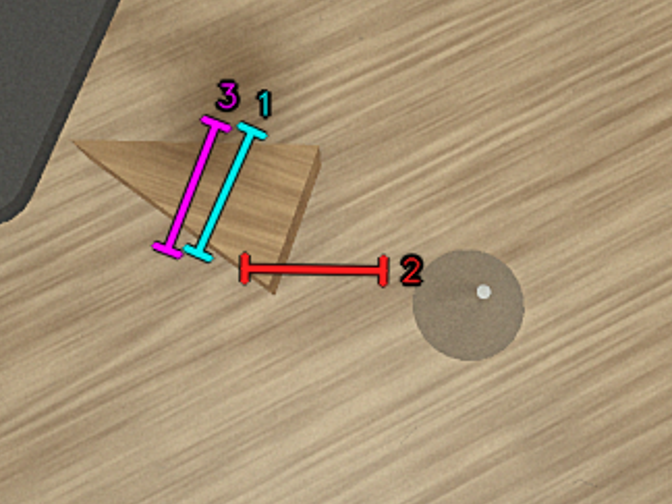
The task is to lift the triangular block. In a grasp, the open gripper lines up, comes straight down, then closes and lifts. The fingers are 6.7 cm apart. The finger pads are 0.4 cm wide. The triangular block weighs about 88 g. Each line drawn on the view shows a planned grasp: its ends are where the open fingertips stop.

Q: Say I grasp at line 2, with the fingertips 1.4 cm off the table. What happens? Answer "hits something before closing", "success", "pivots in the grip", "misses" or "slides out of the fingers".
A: hits something before closing
